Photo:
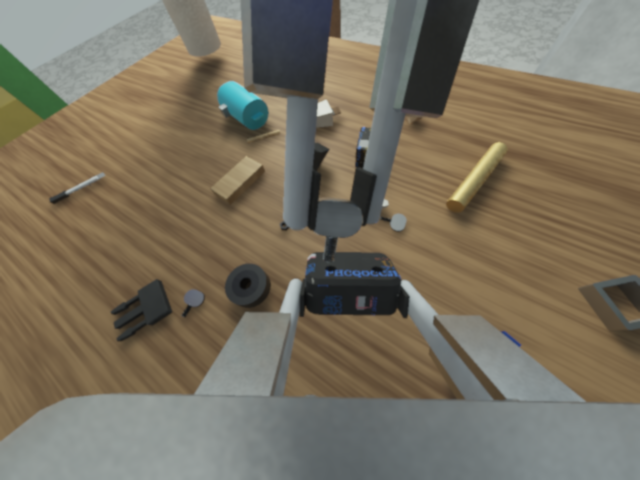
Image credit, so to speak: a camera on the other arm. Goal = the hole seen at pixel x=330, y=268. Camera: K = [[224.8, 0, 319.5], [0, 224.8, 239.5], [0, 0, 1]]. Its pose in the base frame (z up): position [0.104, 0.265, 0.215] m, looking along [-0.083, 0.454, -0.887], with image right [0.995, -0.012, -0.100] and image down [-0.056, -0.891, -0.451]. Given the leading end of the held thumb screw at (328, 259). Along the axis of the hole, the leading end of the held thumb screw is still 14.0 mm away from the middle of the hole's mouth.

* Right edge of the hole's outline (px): (336, 268)
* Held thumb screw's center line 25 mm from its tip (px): (337, 203)
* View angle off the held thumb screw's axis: 57 deg
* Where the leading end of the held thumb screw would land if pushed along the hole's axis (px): (328, 287)

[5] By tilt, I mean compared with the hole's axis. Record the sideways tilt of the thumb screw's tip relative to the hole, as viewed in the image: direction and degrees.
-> Left, 6°

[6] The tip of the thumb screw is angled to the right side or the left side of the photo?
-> It is angled to the left side.

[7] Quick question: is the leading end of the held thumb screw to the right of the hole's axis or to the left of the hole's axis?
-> Left

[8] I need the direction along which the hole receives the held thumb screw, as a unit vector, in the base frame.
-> [-0.09, -0.64, -0.76]

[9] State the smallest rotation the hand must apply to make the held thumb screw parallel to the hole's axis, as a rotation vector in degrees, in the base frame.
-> [-5, -4, 4]

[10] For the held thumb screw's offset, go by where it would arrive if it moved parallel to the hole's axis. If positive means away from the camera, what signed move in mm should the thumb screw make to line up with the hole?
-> +16.6 mm

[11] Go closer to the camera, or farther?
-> Farther.
